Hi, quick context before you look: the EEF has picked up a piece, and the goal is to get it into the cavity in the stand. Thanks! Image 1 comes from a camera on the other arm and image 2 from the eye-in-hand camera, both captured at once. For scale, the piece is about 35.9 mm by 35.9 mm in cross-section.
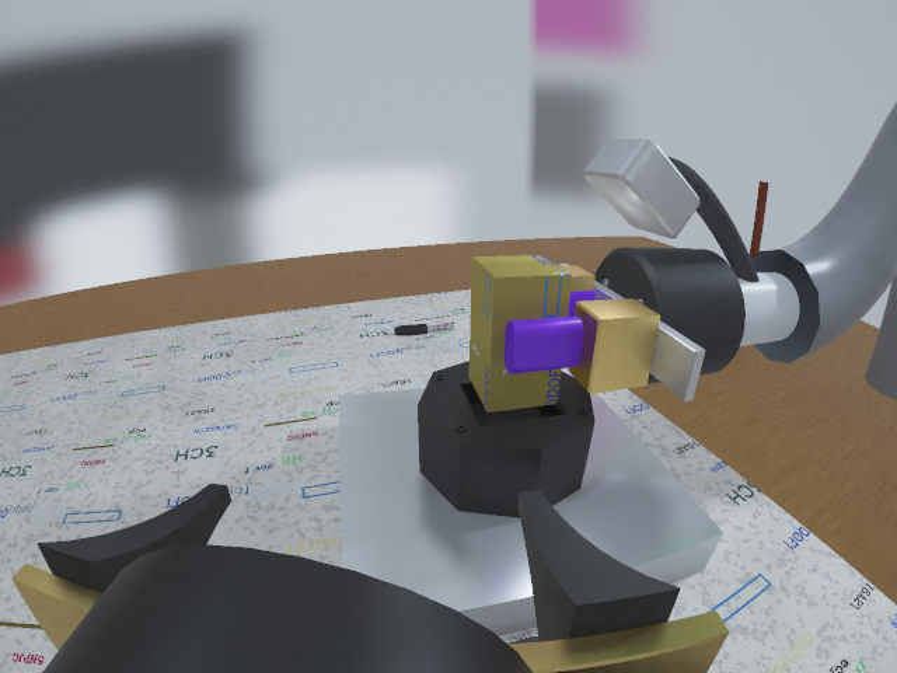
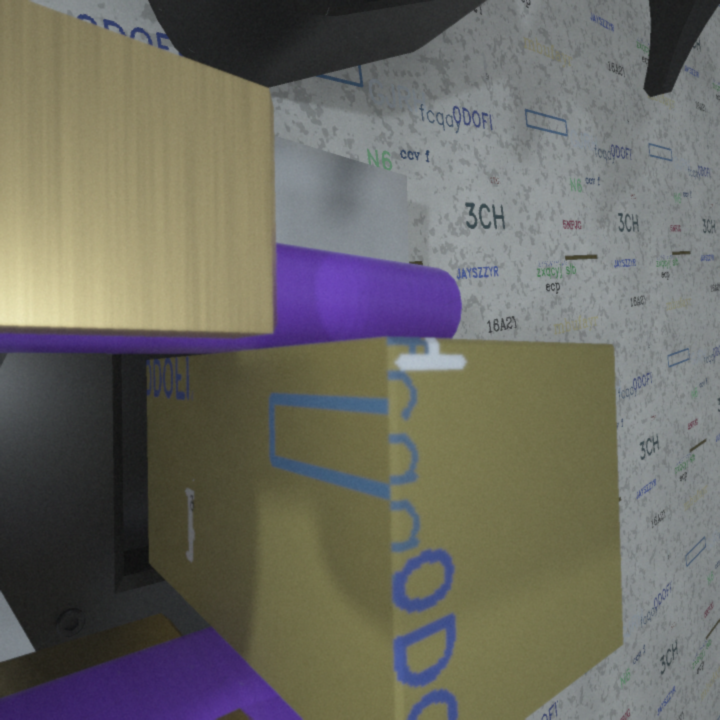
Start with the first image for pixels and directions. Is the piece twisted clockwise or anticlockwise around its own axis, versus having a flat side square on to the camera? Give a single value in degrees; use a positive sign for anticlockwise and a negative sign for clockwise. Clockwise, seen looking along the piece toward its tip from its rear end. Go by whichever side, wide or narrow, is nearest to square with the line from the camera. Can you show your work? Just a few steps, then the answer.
Across its tip, its midline runs from [478, 394] to [542, 386]
Square to the camera, that would run from [477, 387] to [544, 393]
So it's rolled about 21° anticlockwise
Answer: 21
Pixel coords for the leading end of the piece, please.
[511, 390]
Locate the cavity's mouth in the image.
[510, 395]
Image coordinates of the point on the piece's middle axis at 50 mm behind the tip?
[517, 297]
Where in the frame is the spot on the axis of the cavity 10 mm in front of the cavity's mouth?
[511, 378]
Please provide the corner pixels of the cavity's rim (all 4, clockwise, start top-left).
[461, 380], [533, 373], [563, 412], [481, 423]
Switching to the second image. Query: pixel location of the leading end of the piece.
[240, 449]
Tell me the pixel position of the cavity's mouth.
[235, 448]
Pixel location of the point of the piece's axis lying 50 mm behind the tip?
[417, 495]
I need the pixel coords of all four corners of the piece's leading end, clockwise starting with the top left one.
[148, 362], [313, 361], [316, 519], [151, 558]
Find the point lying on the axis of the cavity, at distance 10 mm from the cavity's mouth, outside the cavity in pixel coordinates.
[257, 454]
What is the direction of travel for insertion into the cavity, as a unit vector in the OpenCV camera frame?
[-0.62, 0.03, 0.79]
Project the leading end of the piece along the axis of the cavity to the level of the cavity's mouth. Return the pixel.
[234, 447]
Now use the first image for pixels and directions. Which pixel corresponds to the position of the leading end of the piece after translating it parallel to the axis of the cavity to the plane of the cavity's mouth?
[510, 396]
